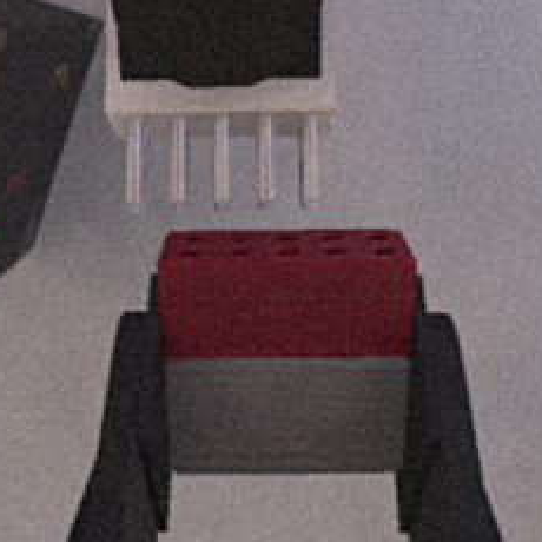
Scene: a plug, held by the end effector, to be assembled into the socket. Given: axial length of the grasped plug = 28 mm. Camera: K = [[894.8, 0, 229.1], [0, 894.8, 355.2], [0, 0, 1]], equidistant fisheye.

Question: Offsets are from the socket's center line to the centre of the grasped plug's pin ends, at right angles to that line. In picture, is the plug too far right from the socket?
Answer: No
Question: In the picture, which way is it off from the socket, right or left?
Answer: left
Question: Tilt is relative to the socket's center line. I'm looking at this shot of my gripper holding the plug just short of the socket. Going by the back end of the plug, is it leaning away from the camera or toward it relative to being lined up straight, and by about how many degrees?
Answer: Away from the camera, 26°
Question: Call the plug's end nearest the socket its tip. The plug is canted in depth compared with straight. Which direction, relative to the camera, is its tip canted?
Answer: Toward the camera
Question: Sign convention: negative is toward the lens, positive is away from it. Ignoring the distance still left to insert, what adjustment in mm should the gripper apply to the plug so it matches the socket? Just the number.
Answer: -9.7
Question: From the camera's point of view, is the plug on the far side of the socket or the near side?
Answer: The far side
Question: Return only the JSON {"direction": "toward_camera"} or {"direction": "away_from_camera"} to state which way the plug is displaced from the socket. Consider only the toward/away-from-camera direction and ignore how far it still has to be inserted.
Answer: {"direction": "away_from_camera"}
